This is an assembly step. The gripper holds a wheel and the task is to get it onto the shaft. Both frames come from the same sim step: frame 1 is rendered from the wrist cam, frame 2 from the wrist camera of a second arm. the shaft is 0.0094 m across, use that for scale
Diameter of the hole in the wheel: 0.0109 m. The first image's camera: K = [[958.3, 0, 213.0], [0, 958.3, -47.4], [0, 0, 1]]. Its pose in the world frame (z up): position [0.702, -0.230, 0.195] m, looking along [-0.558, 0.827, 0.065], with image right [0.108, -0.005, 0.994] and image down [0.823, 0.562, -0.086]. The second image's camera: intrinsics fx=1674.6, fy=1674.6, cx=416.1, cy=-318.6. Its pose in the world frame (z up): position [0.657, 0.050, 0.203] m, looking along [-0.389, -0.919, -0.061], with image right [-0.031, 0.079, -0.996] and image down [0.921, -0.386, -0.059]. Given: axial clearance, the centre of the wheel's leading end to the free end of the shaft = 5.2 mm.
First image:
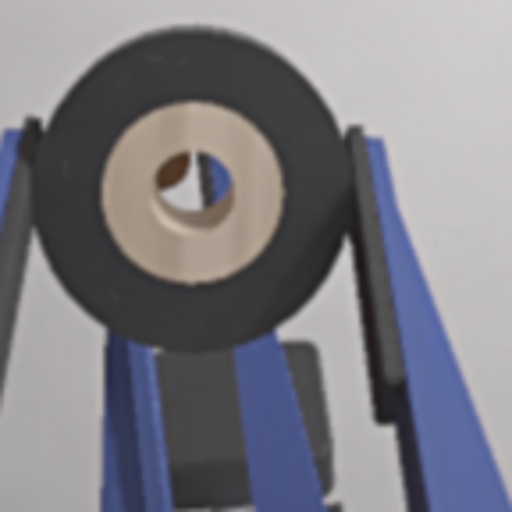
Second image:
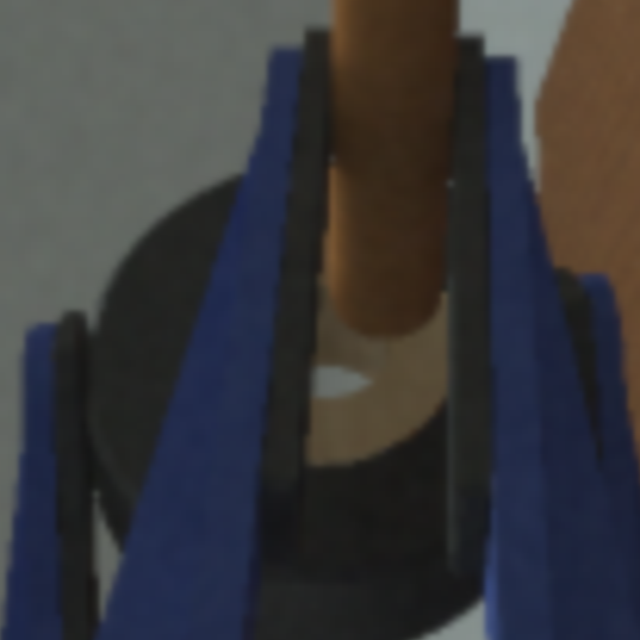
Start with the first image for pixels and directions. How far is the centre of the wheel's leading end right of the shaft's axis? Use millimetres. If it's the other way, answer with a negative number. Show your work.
Leading end at [193, 171], shaft at [159, 159]
Gap along the axis ≈ 5.2 mm
Pushed straight on, it lands at [193, 162]
Its miss has a component of 34.1 px right
Scale that way ≈ 6.95 px/mm
Offset = 34.1 / 6.95 = 4.9 mm
=> 4.9
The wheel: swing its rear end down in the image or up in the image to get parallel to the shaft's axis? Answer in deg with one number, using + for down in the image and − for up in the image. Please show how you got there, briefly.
Leading end at [193, 171]
10 mm back along its center line: [192, 190]
If it were straight, that would be at [192, 190]
The difference has a component of 0.0 px down in the image
At about 7.77 px/mm, that's 0.0 / 7.77 = 0.0 mm
Its rear end leans asin(0.0 / 10) = 0° that way
=> 0
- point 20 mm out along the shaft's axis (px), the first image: [152, 196]
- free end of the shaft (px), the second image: [386, 291]
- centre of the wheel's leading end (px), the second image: [327, 339]
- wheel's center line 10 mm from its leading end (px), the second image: [327, 412]
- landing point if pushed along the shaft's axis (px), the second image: [327, 300]
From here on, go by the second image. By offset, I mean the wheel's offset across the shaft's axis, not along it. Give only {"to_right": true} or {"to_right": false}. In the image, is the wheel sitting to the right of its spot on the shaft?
{"to_right": false}
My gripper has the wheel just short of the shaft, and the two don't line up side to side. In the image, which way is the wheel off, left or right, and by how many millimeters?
Left, 4.8 mm
